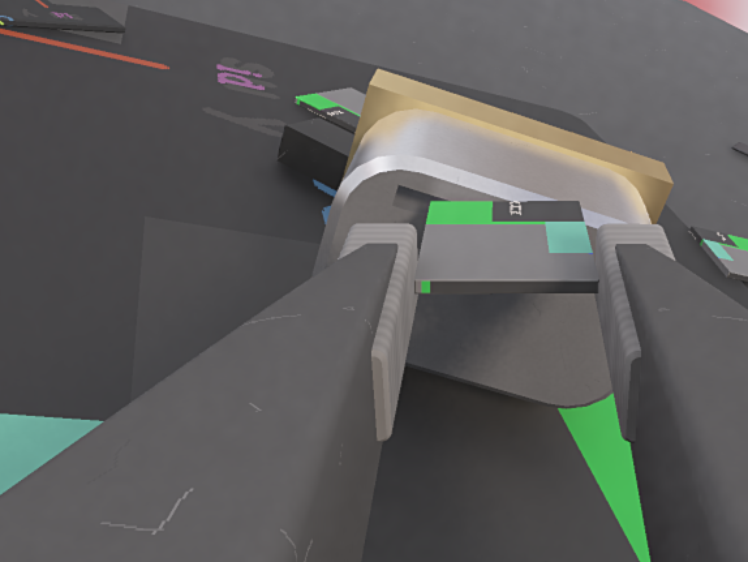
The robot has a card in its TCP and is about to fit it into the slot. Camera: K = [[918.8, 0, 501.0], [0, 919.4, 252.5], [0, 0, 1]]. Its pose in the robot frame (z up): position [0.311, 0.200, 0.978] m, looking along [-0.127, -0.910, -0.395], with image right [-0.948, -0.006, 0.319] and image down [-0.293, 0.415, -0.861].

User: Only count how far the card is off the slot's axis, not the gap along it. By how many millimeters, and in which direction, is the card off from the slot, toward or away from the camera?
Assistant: 2.5 mm toward the camera
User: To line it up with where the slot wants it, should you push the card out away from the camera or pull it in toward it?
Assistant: Push out
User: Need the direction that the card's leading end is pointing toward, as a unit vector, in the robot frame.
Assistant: [-0.01, -1.00, -0.05]
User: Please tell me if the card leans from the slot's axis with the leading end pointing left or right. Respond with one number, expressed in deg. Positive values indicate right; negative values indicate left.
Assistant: 0
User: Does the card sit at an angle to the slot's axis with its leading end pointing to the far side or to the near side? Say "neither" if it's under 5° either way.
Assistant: neither
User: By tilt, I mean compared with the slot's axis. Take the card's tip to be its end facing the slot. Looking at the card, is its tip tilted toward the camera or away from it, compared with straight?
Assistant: away
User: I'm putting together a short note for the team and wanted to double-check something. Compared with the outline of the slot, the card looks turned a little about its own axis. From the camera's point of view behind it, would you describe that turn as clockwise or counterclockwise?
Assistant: Counterclockwise
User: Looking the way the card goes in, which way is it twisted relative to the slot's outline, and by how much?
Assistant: Counterclockwise, 19°
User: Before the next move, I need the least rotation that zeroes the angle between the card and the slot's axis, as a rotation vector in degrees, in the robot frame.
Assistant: [-3, 0, 0]
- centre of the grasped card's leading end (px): (505, 206)
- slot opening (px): (470, 218)
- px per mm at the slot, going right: 6.1
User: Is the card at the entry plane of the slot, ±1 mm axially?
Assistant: yes
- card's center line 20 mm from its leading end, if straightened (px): (504, 258)
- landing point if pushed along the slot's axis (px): (505, 206)
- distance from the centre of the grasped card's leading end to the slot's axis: 6.0 mm
